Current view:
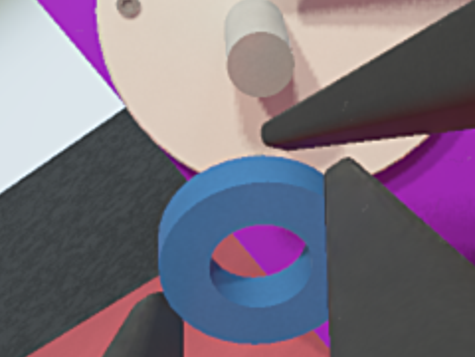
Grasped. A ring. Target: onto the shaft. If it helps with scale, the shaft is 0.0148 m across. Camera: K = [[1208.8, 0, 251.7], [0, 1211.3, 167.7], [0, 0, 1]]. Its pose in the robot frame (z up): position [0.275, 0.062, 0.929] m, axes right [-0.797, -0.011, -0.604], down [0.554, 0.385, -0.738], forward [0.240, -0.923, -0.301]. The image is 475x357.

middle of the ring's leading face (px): [257, 237]
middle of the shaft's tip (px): [260, 64]
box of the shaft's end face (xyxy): [226, 31, 294, 97]
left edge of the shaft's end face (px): [226, 69]
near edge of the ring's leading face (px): [246, 155]
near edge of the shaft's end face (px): [256, 31]
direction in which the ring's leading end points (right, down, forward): [-0.08, -0.54, 0.84]
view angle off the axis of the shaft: 16°
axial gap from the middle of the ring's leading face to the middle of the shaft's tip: 84 mm
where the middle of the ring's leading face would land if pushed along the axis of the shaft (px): [241, 81]
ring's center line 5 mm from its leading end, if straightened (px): [258, 251]
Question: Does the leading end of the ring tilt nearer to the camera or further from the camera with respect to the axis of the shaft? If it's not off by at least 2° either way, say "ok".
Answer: nearer
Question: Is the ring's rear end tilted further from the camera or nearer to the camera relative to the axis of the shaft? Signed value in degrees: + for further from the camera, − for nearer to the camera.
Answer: 13
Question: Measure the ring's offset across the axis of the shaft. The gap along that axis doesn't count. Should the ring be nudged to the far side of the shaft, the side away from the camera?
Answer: No
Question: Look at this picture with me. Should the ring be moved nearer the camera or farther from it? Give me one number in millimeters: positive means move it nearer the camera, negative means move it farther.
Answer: +3 mm
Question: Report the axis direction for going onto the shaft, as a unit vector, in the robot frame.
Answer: [0.06, -1.00, 0.00]
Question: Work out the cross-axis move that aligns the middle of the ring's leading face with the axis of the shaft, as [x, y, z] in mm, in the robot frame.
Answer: [-5.5, -0.3, 0.3]
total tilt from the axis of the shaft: 13°
